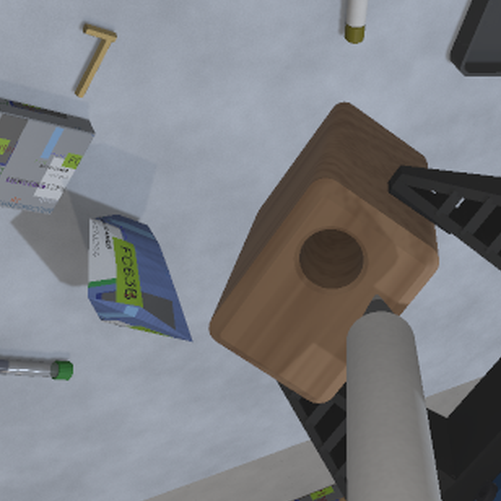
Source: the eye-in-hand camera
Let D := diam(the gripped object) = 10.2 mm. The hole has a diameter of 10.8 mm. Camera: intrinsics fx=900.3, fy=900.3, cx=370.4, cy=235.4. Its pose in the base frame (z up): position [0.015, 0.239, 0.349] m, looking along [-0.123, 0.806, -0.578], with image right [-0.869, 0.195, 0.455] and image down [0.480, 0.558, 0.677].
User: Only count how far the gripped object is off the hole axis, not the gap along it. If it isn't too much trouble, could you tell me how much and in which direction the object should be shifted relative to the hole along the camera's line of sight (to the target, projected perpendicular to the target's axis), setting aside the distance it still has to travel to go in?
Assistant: 4.6 mm toward the camera
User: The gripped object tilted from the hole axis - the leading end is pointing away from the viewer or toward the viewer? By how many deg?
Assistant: 1 degree away
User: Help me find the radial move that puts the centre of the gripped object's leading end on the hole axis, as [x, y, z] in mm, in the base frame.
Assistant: [4.4, -5.8, -6.0]
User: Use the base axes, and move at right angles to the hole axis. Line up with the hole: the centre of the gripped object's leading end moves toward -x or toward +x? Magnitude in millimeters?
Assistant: 4.4 mm +x
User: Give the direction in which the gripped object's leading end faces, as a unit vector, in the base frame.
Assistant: [-0.26, 0.56, -0.79]
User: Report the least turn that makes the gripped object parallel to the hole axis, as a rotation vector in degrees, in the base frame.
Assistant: [1, 3, 1]
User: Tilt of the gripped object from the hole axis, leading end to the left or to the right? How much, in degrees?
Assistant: 3 degrees left
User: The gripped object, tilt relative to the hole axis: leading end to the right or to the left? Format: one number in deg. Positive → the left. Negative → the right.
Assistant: 3
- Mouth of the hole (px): (331, 261)
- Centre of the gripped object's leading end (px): (376, 297)
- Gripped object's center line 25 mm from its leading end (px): (383, 371)
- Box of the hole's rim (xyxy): [298, 230, 363, 290]
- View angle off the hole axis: 23 degrees
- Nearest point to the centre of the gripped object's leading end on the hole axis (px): (330, 266)
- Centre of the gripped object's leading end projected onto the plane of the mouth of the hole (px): (377, 291)
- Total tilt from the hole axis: 3 degrees
